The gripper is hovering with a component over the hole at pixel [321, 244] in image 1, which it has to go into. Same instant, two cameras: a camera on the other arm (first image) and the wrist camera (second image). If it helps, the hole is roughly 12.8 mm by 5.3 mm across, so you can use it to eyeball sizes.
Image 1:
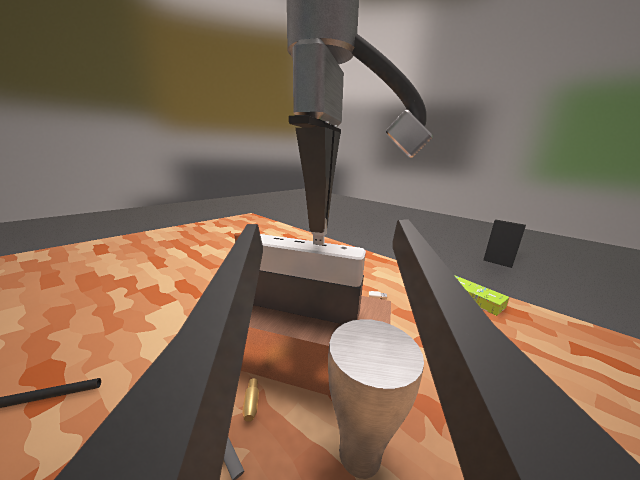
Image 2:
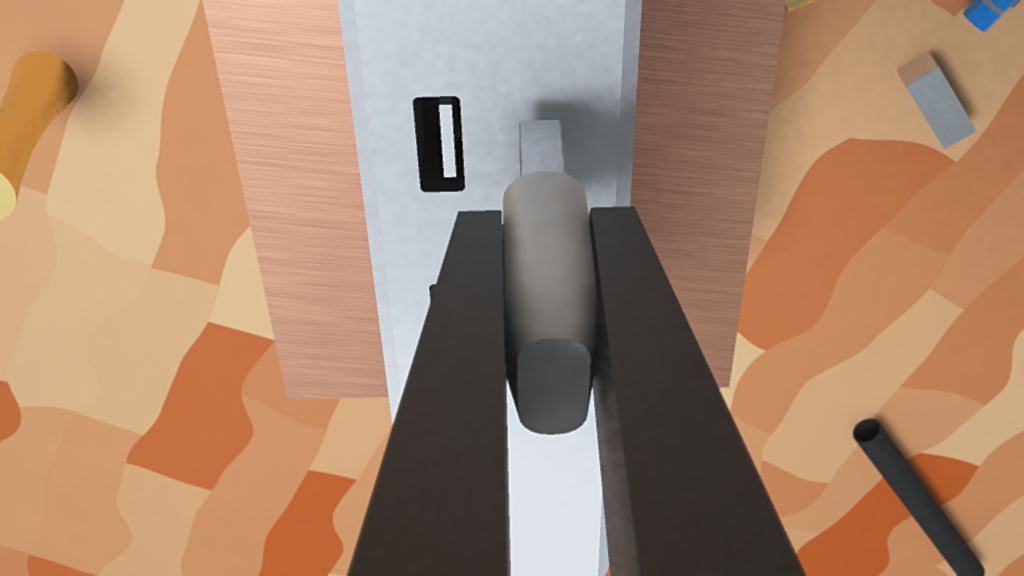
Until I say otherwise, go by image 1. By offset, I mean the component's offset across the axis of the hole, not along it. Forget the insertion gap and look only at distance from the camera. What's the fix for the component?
Move it away from the camera.

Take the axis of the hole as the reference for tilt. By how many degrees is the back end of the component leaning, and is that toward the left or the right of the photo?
2°, toward the left.

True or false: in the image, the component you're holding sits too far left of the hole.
True

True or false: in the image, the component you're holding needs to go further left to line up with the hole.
False

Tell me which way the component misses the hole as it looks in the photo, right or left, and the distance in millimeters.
Left, 2.8 millimeters
